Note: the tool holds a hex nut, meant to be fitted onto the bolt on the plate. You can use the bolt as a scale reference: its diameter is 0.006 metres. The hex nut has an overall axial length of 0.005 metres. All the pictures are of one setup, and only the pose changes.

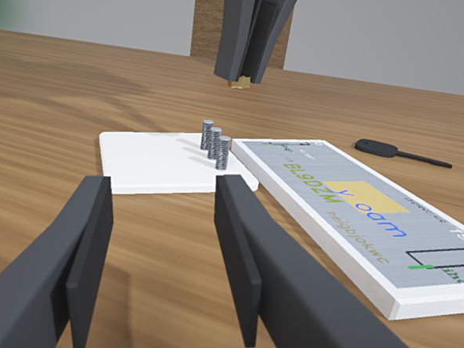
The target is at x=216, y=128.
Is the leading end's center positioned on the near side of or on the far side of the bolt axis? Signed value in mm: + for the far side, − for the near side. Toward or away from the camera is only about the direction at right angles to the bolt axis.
7.4
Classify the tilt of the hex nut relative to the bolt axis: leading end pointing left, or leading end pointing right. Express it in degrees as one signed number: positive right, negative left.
4
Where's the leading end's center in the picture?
x=238, y=86
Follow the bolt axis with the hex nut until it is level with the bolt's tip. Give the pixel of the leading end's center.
x=232, y=126

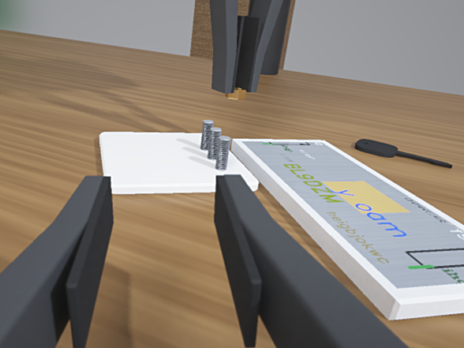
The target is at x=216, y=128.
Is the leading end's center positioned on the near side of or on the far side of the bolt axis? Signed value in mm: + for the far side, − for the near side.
23.4
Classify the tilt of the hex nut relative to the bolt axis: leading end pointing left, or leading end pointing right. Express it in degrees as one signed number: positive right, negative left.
0
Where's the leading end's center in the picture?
x=234, y=97
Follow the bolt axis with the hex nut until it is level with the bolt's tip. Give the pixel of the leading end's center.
x=231, y=119

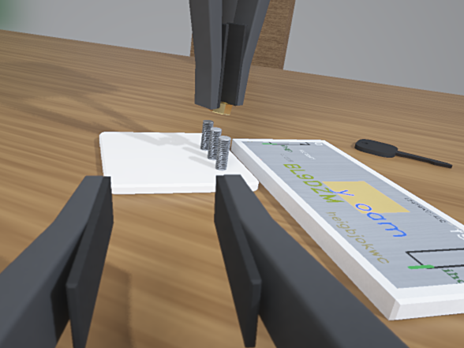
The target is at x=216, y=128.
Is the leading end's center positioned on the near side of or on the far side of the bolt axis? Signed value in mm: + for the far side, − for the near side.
1.1
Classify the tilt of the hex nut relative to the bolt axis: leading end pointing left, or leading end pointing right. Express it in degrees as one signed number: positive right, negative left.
-6
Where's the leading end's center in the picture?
x=219, y=112
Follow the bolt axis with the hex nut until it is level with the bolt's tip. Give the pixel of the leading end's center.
x=217, y=128

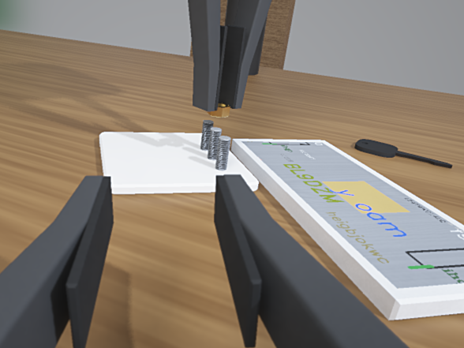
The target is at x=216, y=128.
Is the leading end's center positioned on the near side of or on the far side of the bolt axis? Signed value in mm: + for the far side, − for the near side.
0.0
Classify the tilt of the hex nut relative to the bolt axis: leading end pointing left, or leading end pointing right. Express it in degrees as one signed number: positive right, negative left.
0
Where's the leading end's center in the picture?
x=217, y=114
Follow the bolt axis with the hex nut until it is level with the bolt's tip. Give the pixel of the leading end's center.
x=216, y=128

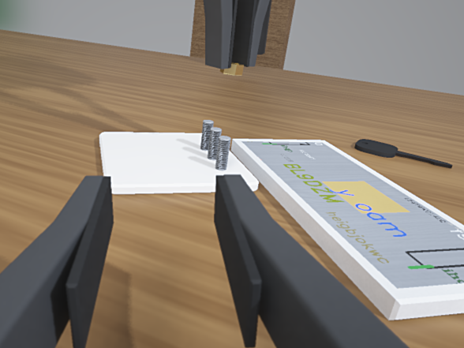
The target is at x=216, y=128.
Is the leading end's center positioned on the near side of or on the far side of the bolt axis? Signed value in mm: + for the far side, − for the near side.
3.3
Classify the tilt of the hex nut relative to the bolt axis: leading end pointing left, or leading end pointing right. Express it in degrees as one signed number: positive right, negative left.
-3
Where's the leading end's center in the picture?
x=230, y=73
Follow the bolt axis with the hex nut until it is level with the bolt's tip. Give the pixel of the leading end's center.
x=223, y=127

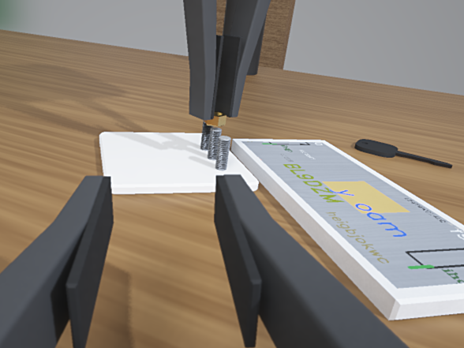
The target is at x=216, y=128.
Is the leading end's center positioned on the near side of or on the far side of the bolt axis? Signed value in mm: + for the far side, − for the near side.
-1.1
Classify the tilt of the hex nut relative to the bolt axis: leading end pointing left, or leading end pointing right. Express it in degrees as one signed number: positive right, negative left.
0
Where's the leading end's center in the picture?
x=214, y=123
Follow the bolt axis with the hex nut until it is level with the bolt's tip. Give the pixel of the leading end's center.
x=213, y=129

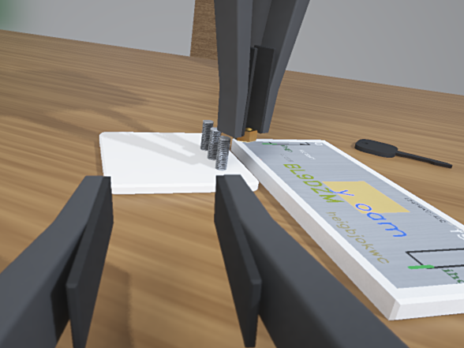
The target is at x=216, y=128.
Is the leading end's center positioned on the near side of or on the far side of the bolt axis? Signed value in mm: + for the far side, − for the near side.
-14.1
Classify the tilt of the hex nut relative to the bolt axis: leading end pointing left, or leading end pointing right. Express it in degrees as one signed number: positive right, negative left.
3
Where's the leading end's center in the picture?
x=244, y=139
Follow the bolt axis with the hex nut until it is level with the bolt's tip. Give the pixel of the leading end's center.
x=244, y=141

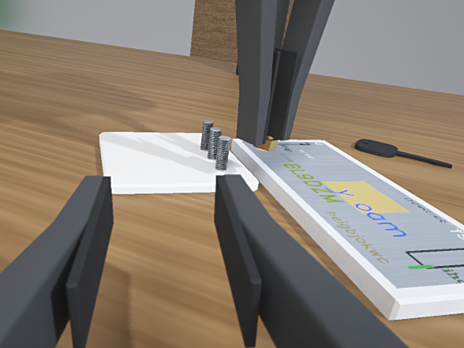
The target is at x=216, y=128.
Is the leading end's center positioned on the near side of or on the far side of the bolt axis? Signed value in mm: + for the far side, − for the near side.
-21.6
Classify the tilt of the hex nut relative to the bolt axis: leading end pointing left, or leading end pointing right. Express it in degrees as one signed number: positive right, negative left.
-5
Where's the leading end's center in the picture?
x=263, y=147
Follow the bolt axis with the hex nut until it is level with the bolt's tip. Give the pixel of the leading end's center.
x=262, y=149
